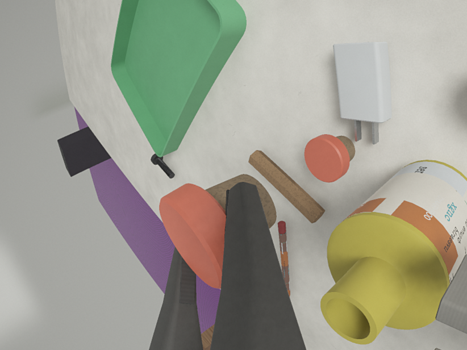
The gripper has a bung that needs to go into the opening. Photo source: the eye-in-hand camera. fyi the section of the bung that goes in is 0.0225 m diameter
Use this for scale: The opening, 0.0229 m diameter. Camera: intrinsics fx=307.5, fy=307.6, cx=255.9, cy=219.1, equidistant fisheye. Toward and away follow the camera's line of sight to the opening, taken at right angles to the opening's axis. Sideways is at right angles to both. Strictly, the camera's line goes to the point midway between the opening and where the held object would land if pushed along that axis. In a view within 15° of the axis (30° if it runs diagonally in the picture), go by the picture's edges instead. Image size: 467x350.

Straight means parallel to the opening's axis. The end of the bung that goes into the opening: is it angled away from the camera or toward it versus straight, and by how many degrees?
Toward the camera, 5°
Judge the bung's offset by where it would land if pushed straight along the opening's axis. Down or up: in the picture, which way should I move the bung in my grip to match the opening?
down
